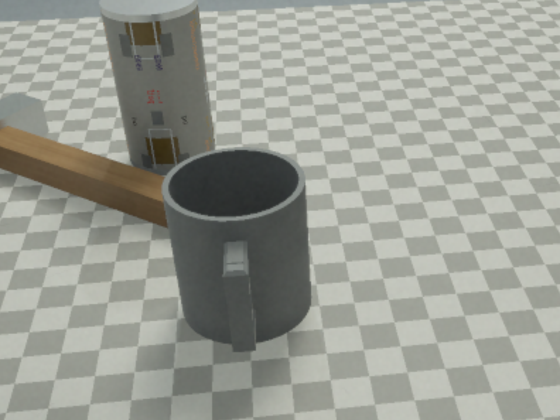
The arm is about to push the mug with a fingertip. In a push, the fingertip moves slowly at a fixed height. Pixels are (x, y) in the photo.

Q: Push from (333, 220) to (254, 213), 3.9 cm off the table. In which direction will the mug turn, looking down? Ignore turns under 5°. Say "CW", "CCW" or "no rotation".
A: CCW
